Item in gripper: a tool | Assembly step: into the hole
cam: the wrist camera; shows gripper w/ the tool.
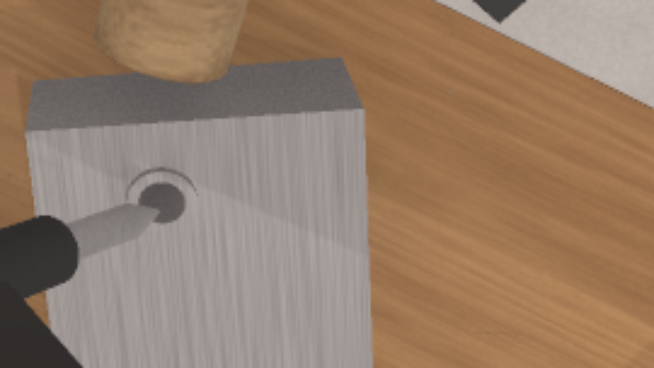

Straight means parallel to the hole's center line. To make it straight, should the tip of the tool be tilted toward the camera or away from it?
The tip should be tilted 17° toward the camera.

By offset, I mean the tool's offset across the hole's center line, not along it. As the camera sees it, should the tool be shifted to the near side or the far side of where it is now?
the far side

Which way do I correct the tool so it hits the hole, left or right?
right

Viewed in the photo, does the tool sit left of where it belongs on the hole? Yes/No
Yes

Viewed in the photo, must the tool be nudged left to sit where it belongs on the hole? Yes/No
No

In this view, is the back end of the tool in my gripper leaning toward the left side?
Yes

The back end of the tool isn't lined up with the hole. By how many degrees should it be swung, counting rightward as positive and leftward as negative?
+30°
